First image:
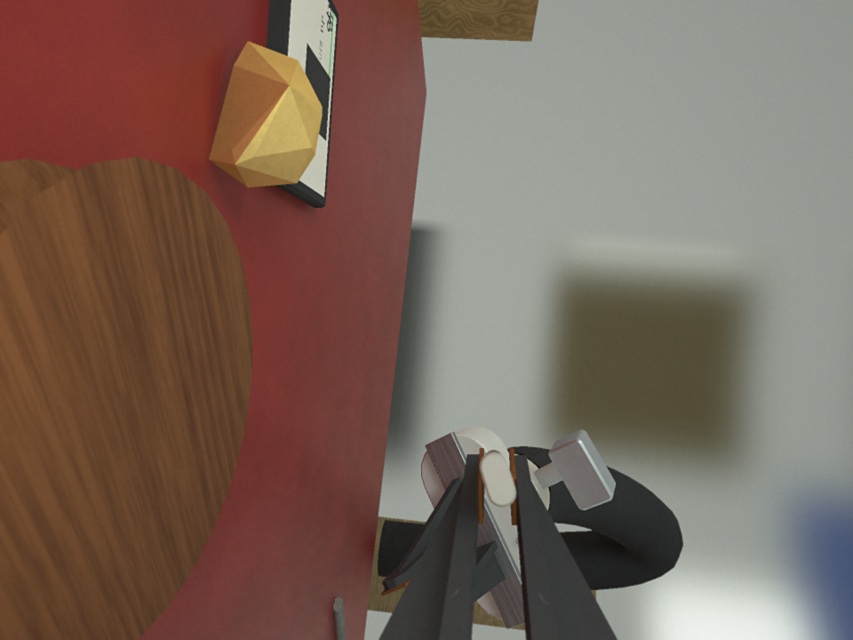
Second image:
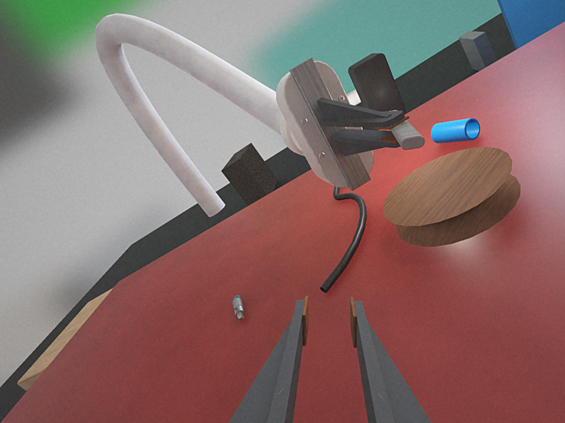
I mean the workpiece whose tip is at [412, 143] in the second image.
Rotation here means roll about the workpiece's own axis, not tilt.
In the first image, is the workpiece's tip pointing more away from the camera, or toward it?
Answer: away

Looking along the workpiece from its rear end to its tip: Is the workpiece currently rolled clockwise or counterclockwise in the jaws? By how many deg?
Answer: 17 degrees counterclockwise

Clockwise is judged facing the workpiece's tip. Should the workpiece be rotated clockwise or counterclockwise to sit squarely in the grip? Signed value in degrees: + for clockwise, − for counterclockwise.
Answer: -17
